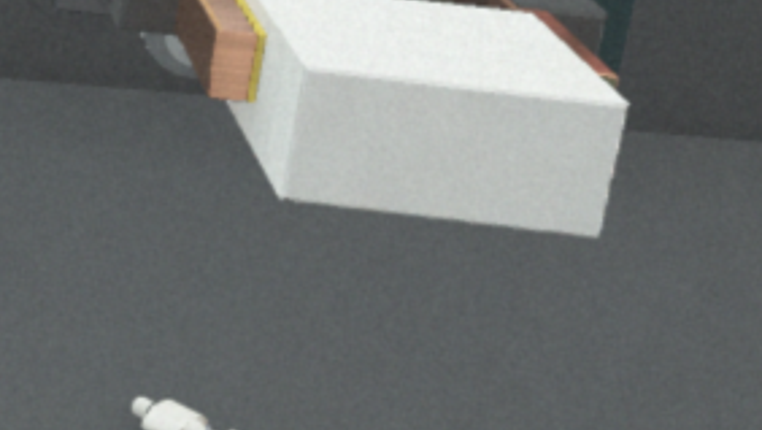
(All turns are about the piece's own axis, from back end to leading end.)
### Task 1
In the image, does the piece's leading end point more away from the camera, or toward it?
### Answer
toward
